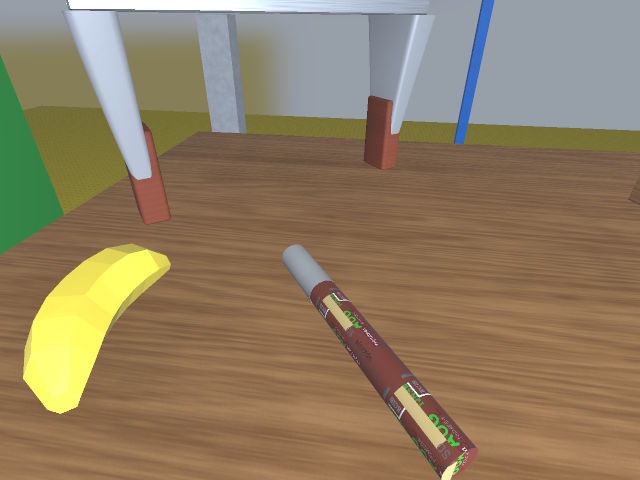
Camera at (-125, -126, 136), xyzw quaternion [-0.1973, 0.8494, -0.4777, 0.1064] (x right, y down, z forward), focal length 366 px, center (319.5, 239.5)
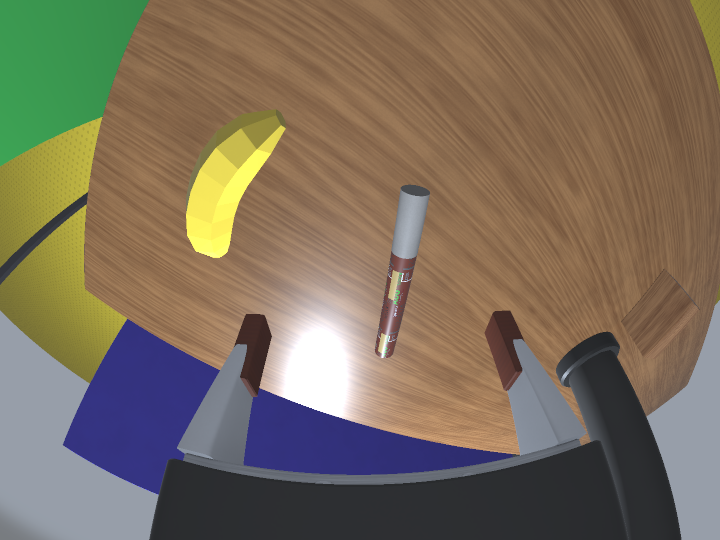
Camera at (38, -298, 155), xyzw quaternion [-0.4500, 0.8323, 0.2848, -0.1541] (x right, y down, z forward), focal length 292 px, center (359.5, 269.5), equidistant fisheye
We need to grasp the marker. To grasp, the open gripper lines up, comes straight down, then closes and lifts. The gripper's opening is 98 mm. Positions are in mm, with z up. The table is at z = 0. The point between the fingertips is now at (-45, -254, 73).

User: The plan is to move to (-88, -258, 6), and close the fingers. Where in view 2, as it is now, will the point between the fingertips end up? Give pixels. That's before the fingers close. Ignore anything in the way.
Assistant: (412, 284)

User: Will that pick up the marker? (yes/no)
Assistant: yes
